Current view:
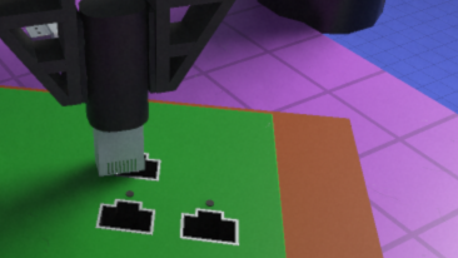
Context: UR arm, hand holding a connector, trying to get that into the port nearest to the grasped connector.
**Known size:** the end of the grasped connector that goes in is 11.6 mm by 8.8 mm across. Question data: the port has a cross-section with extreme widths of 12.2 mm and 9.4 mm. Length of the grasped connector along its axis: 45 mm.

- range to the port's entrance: 19.2 cm

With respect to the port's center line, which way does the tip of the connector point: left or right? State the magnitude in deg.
4.3° right

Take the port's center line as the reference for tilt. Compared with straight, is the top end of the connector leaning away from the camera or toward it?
Away

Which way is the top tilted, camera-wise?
Away from the camera.
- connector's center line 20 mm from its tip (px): [116, 99]
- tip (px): [119, 166]
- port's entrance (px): [133, 167]

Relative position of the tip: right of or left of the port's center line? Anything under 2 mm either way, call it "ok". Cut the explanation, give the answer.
left

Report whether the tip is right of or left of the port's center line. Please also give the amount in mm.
4 mm left
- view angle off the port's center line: 49.9°
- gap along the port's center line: 1 mm
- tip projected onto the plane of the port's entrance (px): [119, 168]

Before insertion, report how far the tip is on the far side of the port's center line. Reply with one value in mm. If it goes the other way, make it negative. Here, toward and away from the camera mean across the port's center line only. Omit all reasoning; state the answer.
-1

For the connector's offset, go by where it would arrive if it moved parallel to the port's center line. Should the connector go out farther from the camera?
Yes

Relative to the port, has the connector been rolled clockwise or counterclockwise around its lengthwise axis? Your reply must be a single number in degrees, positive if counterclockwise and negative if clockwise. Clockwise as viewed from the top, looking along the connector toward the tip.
18.9

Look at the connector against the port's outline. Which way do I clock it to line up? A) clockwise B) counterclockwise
A
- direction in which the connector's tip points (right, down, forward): [0.07, 0.88, 0.47]
